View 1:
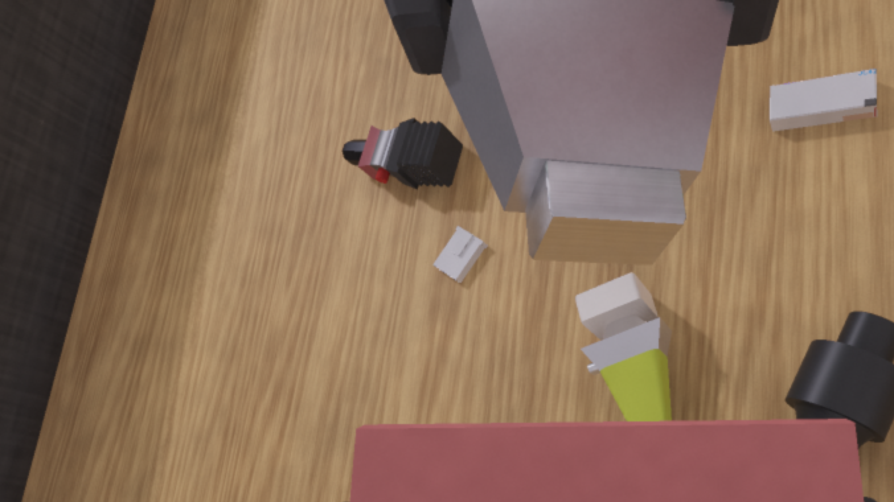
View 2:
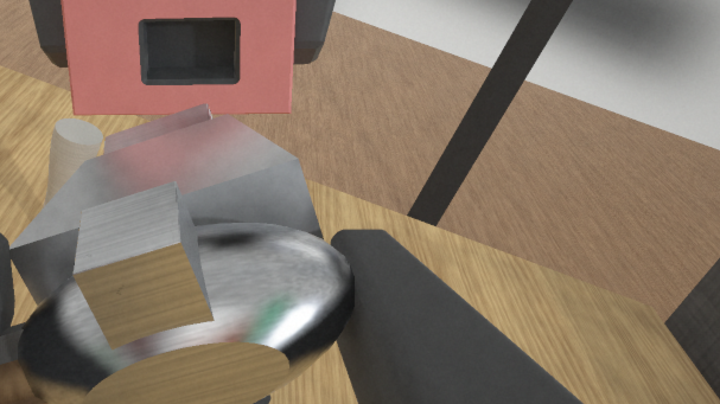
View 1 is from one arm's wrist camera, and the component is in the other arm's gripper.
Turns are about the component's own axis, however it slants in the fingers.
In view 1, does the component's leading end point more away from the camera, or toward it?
Toward

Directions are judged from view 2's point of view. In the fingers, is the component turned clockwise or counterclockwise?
Counterclockwise

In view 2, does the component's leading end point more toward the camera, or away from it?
Away

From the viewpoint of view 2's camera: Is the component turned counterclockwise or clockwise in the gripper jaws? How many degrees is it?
19.1° counterclockwise
